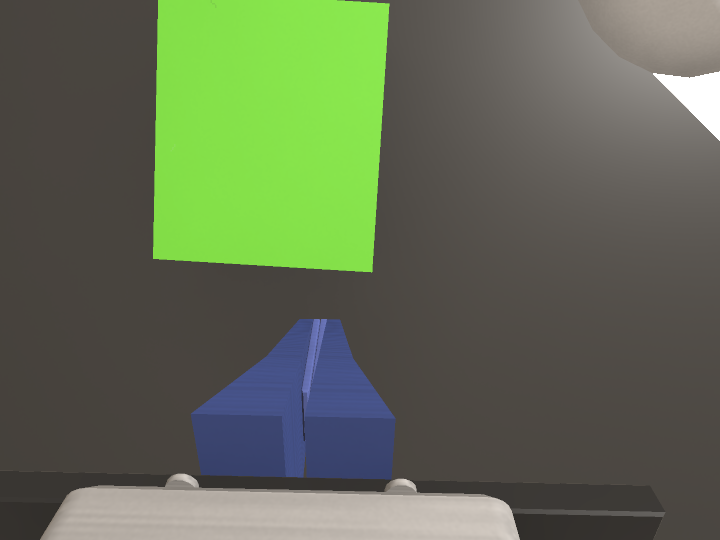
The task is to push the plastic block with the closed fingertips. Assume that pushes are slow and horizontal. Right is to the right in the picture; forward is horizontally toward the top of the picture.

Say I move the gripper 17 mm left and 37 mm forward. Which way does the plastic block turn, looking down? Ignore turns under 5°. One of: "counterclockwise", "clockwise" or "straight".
clockwise
